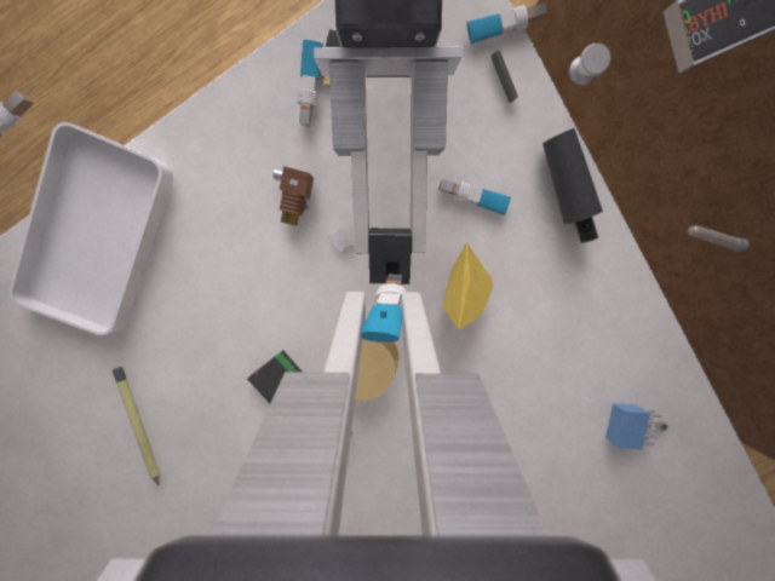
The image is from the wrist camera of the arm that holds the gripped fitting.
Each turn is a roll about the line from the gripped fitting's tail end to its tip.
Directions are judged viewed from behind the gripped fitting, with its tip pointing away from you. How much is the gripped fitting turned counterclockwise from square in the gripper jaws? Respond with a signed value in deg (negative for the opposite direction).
0
